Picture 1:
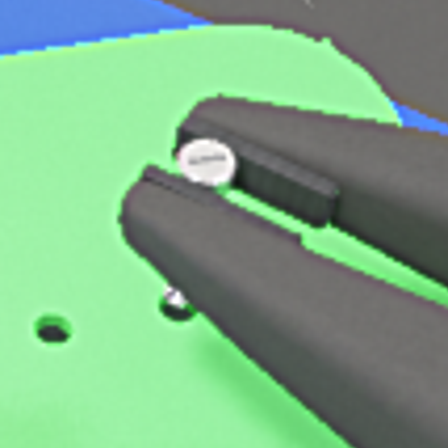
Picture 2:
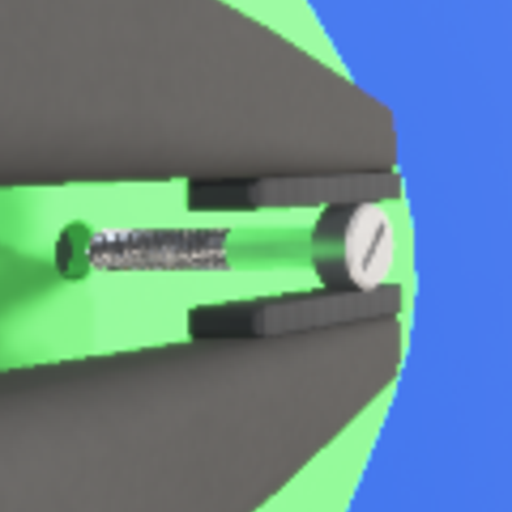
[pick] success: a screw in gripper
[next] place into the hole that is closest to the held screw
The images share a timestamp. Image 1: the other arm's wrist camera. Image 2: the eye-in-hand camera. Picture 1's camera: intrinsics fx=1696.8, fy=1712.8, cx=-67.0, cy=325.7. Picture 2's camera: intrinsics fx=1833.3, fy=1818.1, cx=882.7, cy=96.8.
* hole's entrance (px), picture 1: (178, 306)
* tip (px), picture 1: (177, 295)
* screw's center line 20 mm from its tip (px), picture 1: (206, 165)
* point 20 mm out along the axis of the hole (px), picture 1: (206, 177)
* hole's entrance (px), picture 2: (77, 251)
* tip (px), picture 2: (100, 250)
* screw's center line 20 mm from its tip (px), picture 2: (362, 246)
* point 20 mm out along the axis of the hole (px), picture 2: (338, 247)
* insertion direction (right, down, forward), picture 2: [-0.97, 0.04, 0.26]
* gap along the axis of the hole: 1.5 mm
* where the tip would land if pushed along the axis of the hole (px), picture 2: (81, 250)
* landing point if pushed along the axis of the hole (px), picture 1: (175, 304)
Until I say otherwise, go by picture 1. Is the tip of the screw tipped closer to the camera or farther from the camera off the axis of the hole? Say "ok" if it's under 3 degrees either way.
ok
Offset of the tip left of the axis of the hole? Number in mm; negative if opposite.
+0.4
